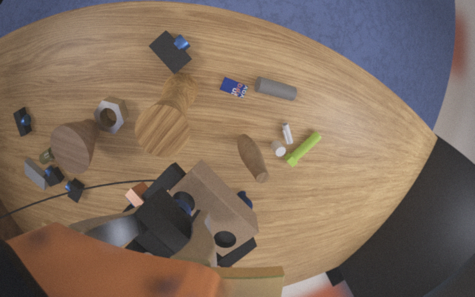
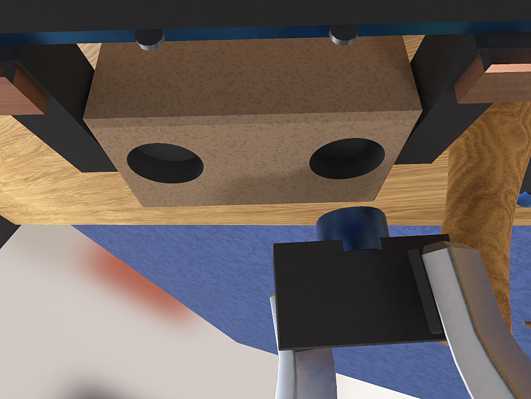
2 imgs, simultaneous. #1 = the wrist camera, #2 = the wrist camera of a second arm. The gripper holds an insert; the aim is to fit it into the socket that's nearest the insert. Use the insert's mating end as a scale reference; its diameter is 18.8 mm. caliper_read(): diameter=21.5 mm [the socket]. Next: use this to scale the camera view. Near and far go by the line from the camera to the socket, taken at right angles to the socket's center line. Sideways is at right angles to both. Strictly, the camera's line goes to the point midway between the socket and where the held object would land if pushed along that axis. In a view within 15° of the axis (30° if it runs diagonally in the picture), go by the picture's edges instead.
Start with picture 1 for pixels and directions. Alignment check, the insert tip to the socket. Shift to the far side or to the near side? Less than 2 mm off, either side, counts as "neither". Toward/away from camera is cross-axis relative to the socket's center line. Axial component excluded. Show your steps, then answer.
Picture 1: tip at (179, 210), socket at (183, 202)
Picture 2: tip at (349, 218), socket at (346, 160)
Let g be the gap along the axis, d the offset away from picture 1's camera, and s the offset to the right in picture 1
s ≈ 1.2 mm
In picture 1 it looks 6.5 mm out along the axis: 0.54 g + 0.84 d - 0.01 s = 6.5
In picture 2 it looks 15.9 mm out along the axis: 0.85 g - 0.53 d - 0.02 s = 15.9
Solving: g = 16.8 mm, d = -3.1 mm
Answer: Far side
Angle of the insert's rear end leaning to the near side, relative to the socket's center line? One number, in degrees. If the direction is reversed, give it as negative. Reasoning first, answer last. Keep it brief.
If it were straight, the insert would be seen about 35° from end-on
It's seen about 31° from end-on
Its rear end leans 35 - 31 = 4° to the near side, so its tip points to the far side
Answer: 4
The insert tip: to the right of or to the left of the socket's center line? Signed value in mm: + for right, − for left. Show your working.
Tip at (179, 210), socket at (183, 202)
Gap along the axis ≈ 16.9 mm
Pushed straight in, it lands at (185, 200)
Its miss has a component of 1.4 px right
Scale that way ≈ 1.16 px/mm
Offset = 1.4 / 1.16 = 1.2 mm
Answer: 1.2
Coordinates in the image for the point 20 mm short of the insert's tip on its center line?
(171, 222)
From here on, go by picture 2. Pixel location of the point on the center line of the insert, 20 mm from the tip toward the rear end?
(361, 292)
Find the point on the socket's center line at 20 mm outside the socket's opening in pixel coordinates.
(355, 224)
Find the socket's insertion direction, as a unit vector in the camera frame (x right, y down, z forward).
[-0.02, -0.89, 0.46]
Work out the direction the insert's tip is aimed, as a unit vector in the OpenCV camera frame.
[-0.05, -0.92, 0.40]
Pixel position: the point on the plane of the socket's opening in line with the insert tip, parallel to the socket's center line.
(342, 166)
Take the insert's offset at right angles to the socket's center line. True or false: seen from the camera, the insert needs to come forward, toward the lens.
True
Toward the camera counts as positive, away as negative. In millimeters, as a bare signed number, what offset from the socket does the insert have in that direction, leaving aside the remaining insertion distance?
-3.0
